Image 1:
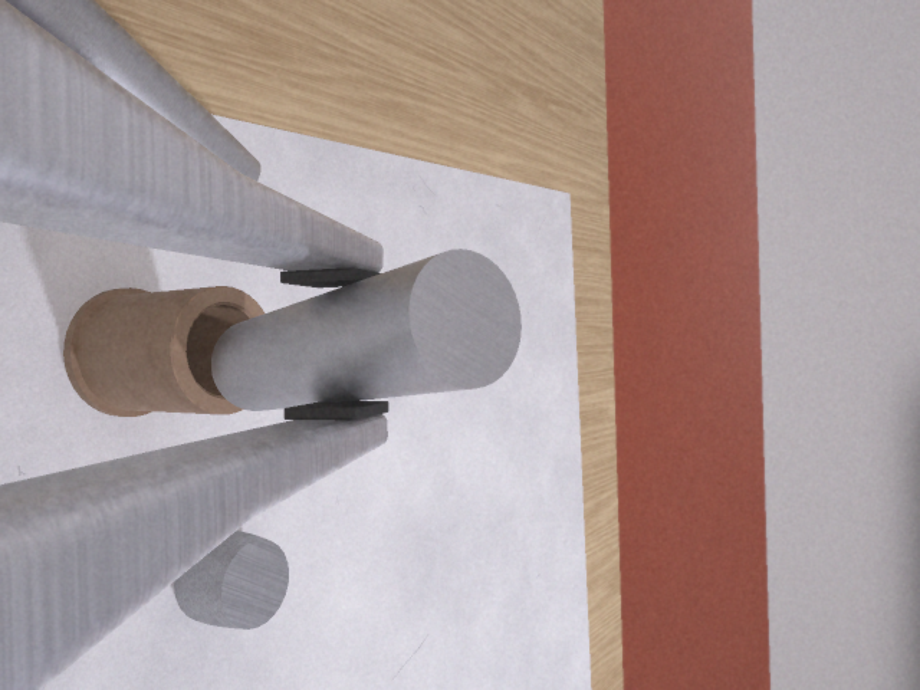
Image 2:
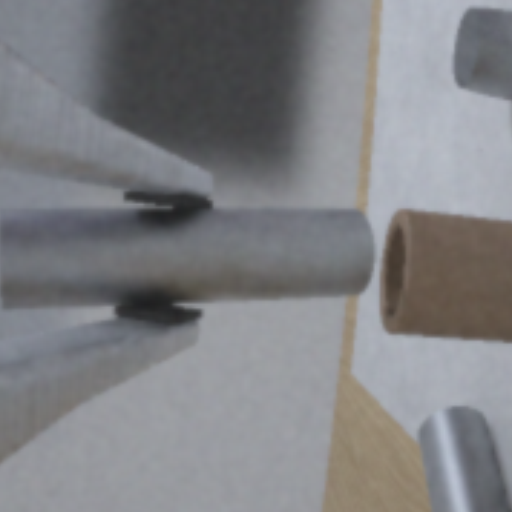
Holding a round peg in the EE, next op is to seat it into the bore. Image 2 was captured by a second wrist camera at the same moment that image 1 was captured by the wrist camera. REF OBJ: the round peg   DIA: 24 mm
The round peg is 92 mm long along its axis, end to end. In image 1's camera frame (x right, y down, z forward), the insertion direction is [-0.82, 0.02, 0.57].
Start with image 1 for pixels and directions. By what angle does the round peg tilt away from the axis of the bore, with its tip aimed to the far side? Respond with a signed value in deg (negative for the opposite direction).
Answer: +19
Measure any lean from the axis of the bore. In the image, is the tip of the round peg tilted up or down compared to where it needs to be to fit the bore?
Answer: down
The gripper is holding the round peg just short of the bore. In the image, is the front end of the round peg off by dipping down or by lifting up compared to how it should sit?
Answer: down
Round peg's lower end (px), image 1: [256, 365]
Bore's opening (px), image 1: [227, 350]
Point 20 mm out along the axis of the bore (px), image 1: [278, 349]
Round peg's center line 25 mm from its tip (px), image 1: [297, 356]
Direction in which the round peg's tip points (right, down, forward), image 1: [-0.60, 0.11, 0.79]
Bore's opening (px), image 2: [392, 271]
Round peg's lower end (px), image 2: [353, 252]
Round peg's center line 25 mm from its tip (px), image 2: [267, 253]
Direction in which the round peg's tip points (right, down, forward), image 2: [0.94, -0.02, 0.35]
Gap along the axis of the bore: 11.5 mm
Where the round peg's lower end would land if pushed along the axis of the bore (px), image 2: [394, 256]
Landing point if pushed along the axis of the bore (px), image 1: [227, 365]
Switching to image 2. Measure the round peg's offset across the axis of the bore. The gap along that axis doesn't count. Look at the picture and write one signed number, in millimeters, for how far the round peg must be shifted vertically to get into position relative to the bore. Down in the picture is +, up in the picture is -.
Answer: +4.1 mm
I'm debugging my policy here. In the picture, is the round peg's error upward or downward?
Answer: Upward
